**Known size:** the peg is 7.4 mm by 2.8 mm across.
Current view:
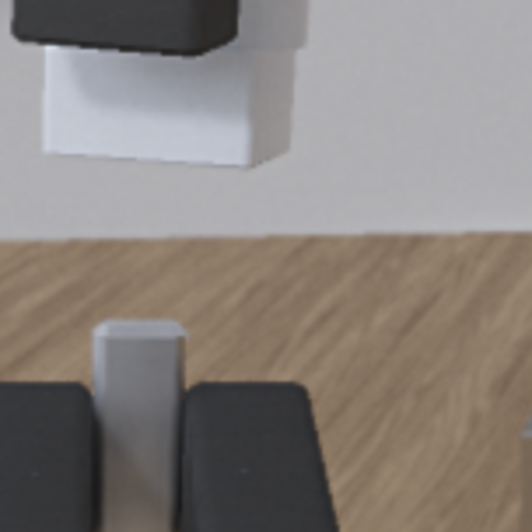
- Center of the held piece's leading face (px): (168, 154)
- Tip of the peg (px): (139, 323)
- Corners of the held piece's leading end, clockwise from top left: (40, 155), (95, 139), (292, 152), (252, 170)
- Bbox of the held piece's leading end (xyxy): [40, 139, 292, 170]
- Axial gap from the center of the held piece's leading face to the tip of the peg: 12 mm
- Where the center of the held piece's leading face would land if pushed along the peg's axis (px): (165, 308)
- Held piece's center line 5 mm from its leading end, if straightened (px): (170, 88)

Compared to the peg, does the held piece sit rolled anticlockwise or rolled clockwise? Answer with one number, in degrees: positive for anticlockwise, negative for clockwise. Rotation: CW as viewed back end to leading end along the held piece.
-21.0

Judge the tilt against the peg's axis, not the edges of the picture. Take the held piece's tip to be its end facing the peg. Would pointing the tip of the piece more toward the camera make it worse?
Yes

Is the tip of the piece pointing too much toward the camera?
Yes

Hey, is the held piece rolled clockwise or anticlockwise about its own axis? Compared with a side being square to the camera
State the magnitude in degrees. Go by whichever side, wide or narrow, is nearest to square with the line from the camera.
Clockwise, 17.8 degrees

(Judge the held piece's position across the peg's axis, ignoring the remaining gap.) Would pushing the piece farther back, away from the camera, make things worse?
Yes
